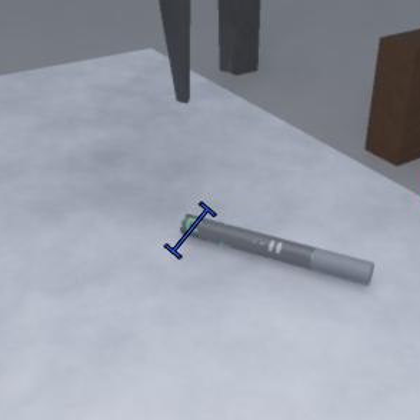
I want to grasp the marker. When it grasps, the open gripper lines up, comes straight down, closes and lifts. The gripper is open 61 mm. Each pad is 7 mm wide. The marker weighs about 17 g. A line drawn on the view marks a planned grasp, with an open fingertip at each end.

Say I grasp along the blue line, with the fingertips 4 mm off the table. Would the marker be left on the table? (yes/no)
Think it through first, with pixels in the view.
Open fingertips: (173, 251) and (207, 209)
Way in: clear.
The fingers overlap it by 12 mm from their tips.
Width at the pads: 15 mm
Once gripped, the pads press on it head-on.
Weight: about 17 g
Center of mass: (273, 248), 66 mm horizontally from the middle of where it's gripped
The pads can hold that.
Answer: no
